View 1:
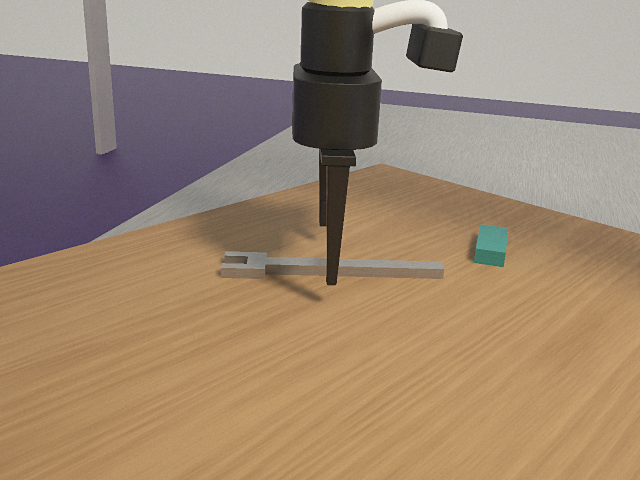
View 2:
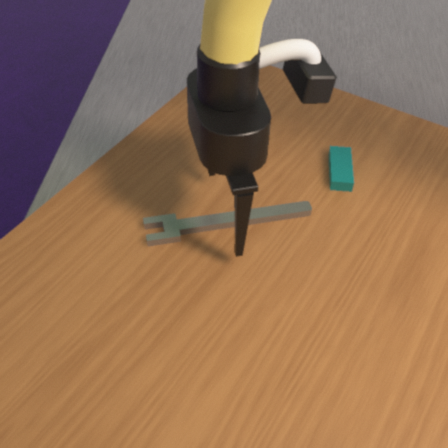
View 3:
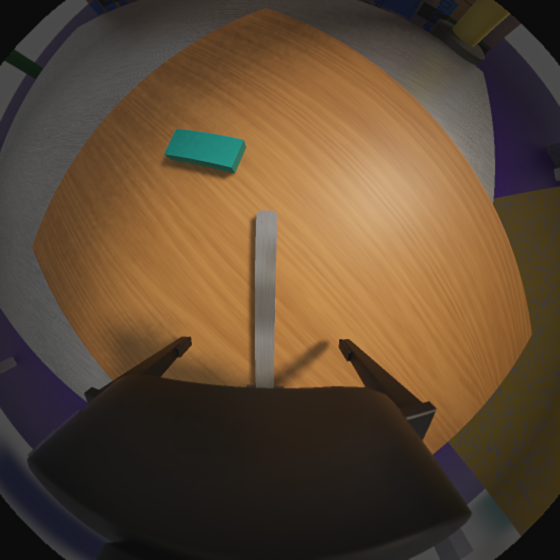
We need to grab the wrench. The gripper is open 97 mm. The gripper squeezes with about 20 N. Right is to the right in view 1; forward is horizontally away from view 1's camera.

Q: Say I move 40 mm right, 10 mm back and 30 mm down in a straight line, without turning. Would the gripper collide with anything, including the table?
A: Yes
